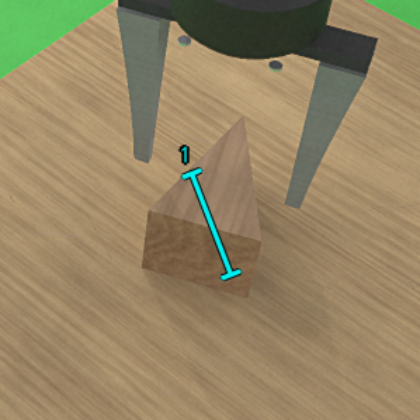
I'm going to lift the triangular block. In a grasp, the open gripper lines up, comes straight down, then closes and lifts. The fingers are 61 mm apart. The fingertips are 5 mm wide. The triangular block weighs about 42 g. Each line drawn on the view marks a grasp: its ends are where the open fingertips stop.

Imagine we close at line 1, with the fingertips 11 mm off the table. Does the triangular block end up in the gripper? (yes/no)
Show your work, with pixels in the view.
Open fingertips: (191, 173) and (230, 274)
Way in: a finger hits the triangular block at (235, 233).
Answer: no
